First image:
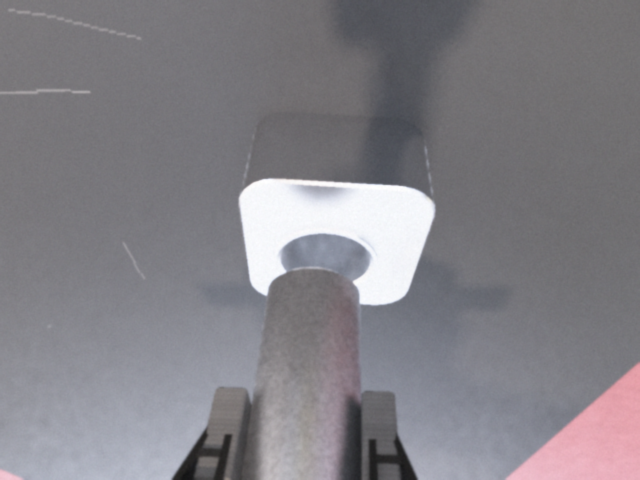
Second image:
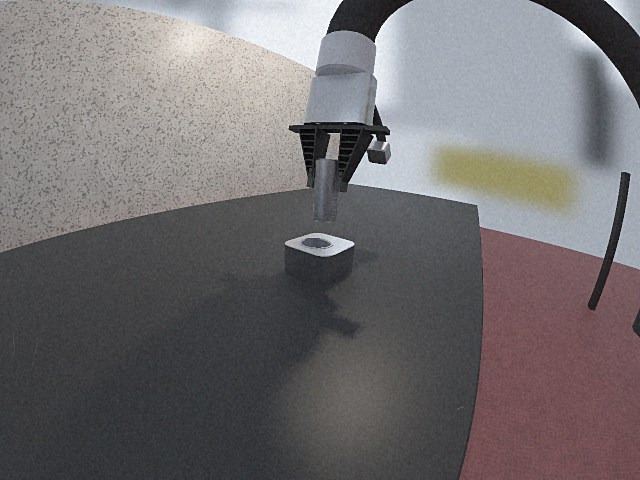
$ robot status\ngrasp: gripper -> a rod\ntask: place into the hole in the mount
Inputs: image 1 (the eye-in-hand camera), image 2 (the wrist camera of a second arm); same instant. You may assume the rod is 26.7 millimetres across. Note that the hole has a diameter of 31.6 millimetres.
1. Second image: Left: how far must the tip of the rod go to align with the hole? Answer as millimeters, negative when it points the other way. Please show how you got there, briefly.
Leading end at (324, 220), hole at (316, 242)
Gap along the axis ≈ 21.8 mm
Pushed straight in, it lands at (323, 238)
Its miss has a component of 6.8 px right
Scale that way ≈ 0.9 px/mm
Offset = 6.8 / 0.9 = 7.6 mm
Answer: +7.6

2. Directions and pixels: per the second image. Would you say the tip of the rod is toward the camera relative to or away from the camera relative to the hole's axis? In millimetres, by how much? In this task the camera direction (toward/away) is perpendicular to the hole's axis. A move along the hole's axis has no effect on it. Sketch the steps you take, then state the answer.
The second image: leading end at (324, 220), hole at (316, 242)
The first image: leading end at (314, 289), hole at (325, 264)
Let g be the gap along the axis, d the offset away from the second image's camera, and s the offset to the right in the second image
s ≈ 7.5 mm
In the second image it looks 25.6 mm out along the axis: 0.95 g + 0.31 d = 25.6
In the first image it looks 7.5 mm out along the axis: 0.81 g - 0.48 d - 0.33 s = 7.5
Solving: g = 21.8 mm, d = 15.9 mm
Answer: 15.9 mm away

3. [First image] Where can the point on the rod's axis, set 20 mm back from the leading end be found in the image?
(309, 353)

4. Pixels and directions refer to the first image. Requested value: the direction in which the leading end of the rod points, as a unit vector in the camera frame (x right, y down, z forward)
[0.05, -0.78, 0.63]

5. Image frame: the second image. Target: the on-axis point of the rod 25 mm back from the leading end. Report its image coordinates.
(325, 197)

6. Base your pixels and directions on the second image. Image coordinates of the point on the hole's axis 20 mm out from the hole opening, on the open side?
(317, 224)

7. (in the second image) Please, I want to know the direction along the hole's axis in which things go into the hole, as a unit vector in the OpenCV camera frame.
[-0.06, 0.95, 0.30]

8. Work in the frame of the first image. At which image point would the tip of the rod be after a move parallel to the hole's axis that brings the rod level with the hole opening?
(317, 232)

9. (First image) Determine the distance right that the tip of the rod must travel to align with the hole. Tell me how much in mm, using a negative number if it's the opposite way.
+3.0

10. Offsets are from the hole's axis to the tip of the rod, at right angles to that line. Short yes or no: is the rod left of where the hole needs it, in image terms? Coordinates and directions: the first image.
Yes
